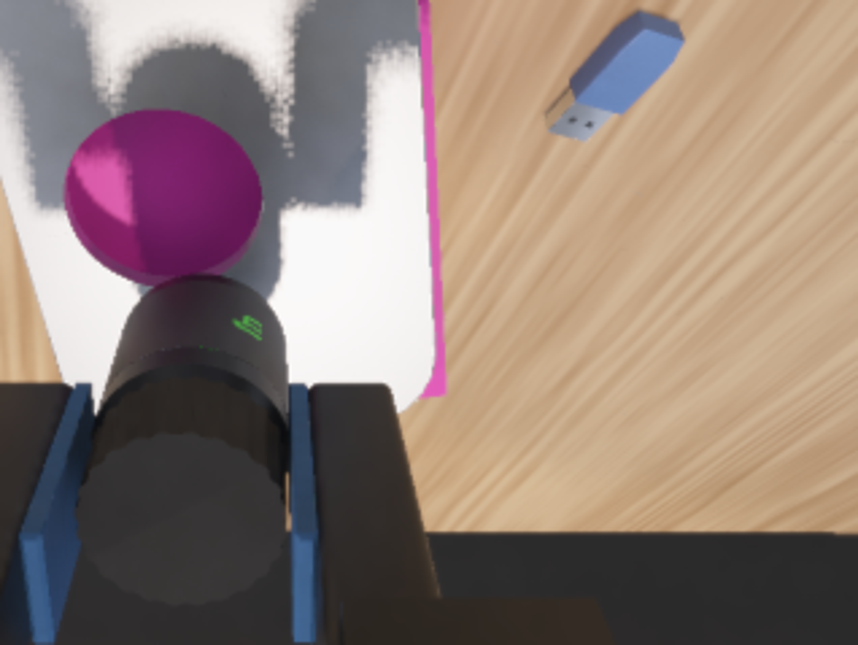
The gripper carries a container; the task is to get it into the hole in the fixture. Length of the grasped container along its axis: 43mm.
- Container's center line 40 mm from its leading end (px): (183, 505)
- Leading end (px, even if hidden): (204, 343)
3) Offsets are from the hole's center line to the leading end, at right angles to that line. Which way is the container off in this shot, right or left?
It's off to the right.
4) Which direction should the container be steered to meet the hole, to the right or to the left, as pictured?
It should be steered to the left.
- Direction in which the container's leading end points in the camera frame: [-0.01, -0.42, 0.91]
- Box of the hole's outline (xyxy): [64, 108, 262, 287]
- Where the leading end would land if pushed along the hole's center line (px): (208, 301)
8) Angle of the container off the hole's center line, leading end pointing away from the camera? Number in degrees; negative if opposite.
7
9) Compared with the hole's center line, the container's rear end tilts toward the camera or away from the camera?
Toward
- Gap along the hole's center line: 12.0 mm
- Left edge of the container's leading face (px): (135, 334)
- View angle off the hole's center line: 27°
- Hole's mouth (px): (163, 203)
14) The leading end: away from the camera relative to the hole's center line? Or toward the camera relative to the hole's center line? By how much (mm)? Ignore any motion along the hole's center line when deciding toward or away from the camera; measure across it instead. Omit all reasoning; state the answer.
Away, 16.5 mm
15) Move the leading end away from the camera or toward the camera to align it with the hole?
Toward
